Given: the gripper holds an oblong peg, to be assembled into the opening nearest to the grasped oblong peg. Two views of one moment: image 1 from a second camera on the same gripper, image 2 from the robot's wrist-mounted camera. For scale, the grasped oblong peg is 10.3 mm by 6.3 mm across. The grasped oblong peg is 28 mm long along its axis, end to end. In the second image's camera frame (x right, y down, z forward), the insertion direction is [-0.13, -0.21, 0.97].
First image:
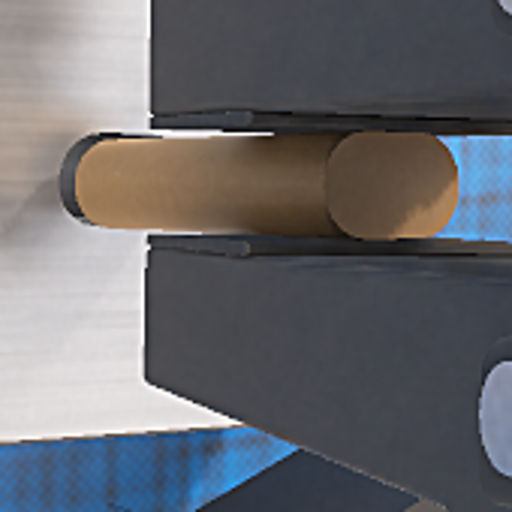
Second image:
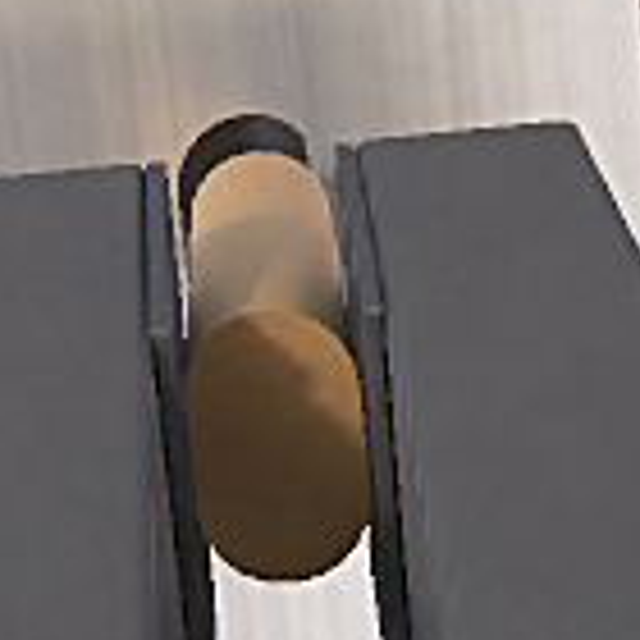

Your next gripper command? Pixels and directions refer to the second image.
Tilt the oblong peg's tail end 7.1° right, pivoting on its tip. Shift the oblong peg 0.9 mm up in the image. Then slide it straight in.
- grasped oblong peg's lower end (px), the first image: (137, 184)
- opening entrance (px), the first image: (123, 179)
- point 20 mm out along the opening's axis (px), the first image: (285, 218)
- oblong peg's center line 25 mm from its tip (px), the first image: (359, 185)
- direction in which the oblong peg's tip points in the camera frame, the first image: [-0.53, -0.03, 0.85]
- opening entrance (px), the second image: (255, 228)
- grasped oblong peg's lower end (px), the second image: (265, 263)
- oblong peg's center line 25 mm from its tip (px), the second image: (276, 422)
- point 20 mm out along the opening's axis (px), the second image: (324, 337)
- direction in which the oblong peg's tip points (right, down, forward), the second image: [-0.01, -0.22, 0.97]
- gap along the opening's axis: 3.3 mm
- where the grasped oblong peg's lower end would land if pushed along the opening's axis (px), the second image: (255, 247)
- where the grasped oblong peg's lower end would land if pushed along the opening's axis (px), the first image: (113, 178)

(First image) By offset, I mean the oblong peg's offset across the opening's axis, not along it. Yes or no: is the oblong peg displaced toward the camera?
Yes
